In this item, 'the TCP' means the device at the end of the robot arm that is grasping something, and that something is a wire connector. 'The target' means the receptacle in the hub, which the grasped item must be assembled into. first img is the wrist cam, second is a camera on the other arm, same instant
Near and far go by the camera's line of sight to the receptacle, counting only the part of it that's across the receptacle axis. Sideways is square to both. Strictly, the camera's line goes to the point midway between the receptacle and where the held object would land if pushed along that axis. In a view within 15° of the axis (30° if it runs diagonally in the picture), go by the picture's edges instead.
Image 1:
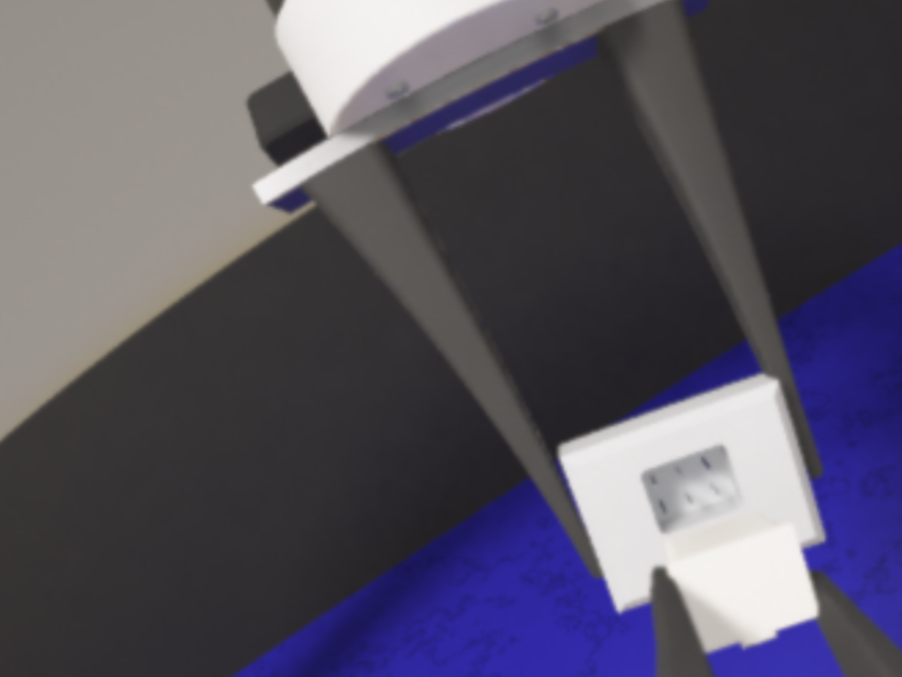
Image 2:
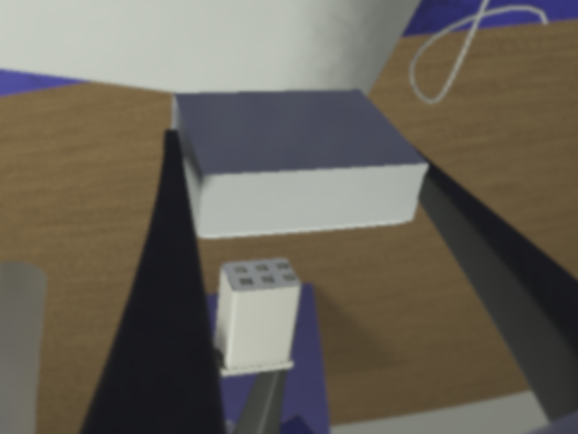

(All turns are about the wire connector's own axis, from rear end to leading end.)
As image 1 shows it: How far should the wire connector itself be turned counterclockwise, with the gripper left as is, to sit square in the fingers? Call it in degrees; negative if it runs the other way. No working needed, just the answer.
-21

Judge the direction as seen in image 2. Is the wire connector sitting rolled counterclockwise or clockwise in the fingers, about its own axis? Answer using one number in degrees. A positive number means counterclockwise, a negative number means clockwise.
-21
